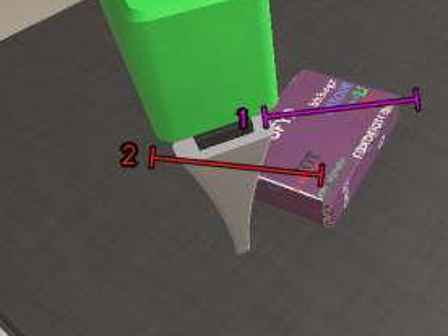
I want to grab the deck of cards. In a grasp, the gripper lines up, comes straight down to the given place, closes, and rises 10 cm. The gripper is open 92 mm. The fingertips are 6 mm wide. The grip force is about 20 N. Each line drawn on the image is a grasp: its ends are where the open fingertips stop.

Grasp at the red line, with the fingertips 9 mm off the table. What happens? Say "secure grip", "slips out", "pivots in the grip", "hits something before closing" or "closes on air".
hits something before closing
